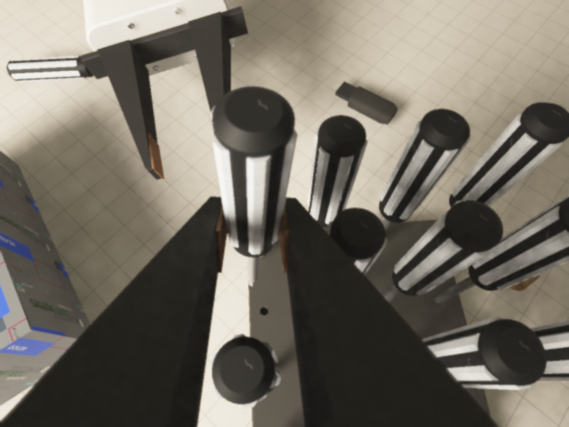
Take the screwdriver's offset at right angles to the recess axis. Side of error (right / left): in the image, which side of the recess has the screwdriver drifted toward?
Left

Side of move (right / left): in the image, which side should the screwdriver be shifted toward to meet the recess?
Right

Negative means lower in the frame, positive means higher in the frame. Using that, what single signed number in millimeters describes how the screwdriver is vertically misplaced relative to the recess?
+9 mm

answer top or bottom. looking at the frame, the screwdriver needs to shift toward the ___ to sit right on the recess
bottom

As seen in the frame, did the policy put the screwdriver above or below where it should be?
Above

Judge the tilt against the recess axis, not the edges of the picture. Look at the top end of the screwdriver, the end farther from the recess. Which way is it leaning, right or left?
Right

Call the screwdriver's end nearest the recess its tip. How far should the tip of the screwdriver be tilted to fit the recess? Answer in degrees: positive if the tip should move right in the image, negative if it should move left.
+5°

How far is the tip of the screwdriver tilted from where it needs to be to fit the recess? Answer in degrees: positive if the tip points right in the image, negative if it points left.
-5°
